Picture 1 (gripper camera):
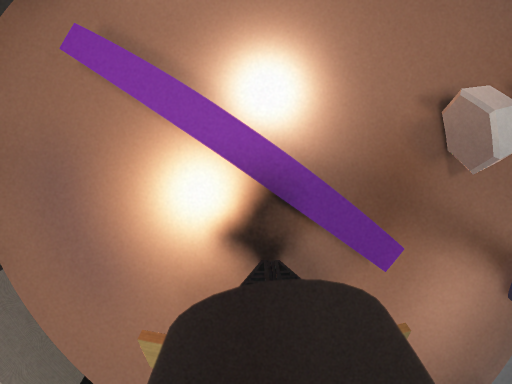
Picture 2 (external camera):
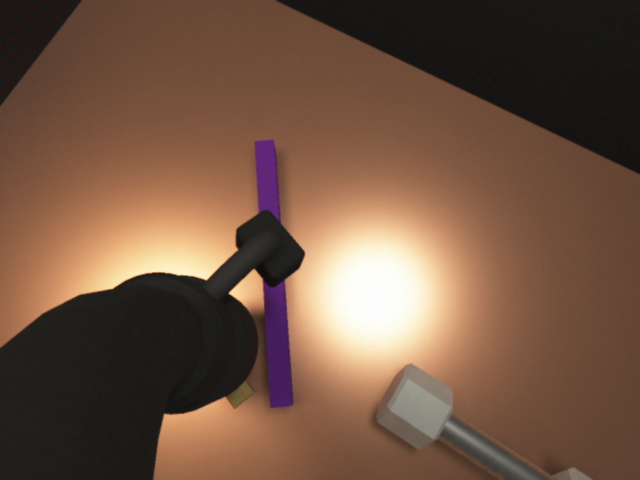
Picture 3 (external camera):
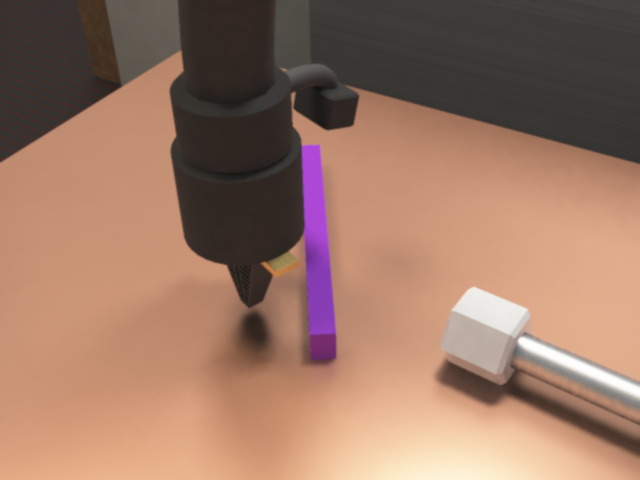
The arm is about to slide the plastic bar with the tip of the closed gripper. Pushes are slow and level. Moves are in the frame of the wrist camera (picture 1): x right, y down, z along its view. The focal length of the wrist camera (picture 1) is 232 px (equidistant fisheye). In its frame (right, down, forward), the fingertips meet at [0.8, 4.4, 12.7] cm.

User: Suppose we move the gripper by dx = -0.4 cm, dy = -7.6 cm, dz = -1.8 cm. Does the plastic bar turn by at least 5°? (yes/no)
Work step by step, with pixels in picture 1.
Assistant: The push goes from [270, 268] to [264, 125].
In picture 1, it goes mostly up.
The center of mass is at [224, 132].
The push's line passes right of the center of mass.
Pushing up, right of the center of mass, turns it counterclockwise.
Answer: yes
